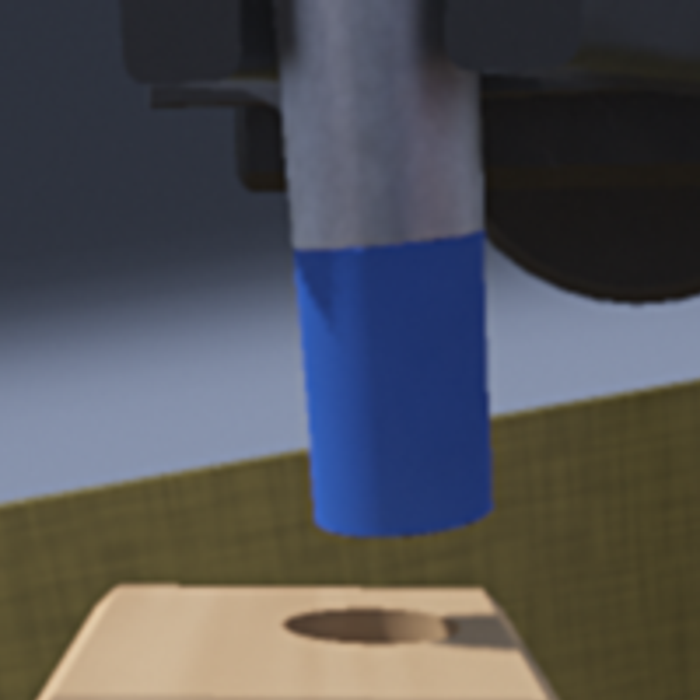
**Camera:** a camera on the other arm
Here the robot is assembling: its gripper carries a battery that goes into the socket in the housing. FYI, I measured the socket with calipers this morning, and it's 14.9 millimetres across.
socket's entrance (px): (371, 625)
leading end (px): (404, 517)
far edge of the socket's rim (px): (372, 607)
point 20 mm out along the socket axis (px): (379, 375)
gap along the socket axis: 9.0 mm
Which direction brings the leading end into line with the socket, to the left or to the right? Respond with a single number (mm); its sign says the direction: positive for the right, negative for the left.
-2.4
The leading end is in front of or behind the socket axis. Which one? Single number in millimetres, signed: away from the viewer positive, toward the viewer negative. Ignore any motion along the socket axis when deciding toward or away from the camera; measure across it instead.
-0.4
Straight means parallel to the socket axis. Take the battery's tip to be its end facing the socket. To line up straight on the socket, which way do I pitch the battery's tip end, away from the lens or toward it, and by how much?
Toward the lens, 5°
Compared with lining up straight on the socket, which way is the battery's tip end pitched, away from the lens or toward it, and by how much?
Away from the lens, 5°
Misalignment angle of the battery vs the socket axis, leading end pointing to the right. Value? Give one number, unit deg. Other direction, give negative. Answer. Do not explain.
5
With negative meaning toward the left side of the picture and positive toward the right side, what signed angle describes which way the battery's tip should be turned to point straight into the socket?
-5°
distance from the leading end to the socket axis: 2.4 mm
